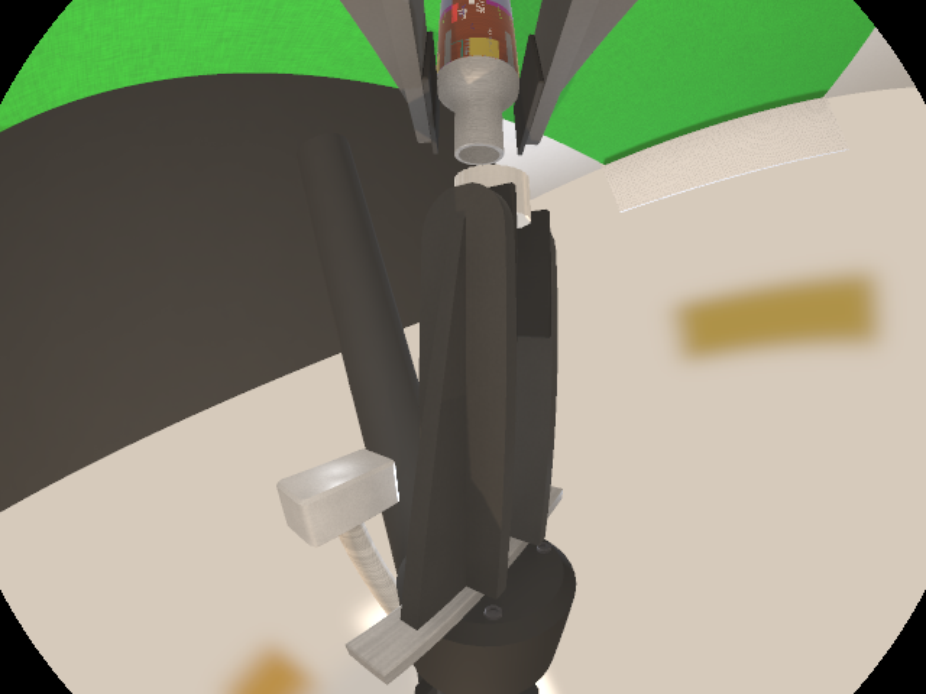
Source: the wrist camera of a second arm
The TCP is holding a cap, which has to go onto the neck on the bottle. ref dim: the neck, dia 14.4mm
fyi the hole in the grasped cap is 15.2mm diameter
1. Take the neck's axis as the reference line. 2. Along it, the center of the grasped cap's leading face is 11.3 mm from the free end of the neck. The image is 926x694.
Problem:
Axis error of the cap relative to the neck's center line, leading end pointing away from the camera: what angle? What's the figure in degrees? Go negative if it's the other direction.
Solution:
0

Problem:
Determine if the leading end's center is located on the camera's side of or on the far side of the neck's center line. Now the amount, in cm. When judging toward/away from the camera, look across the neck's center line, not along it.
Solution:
0.7 cm to the camera's side

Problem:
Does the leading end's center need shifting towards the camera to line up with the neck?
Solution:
no

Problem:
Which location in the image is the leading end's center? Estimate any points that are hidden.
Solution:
(491, 180)

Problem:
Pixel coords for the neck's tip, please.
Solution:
(479, 155)

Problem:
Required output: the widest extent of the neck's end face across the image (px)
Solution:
50

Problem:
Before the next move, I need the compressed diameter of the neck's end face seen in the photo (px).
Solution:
22

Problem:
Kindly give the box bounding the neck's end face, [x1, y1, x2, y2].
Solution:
[454, 143, 504, 165]

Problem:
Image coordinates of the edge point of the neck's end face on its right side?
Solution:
(504, 155)

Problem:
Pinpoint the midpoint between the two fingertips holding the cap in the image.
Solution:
(494, 204)

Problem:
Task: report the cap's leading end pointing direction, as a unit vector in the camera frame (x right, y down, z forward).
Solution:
[0.00, -0.99, -0.10]

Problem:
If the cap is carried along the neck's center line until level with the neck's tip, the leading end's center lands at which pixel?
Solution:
(491, 144)
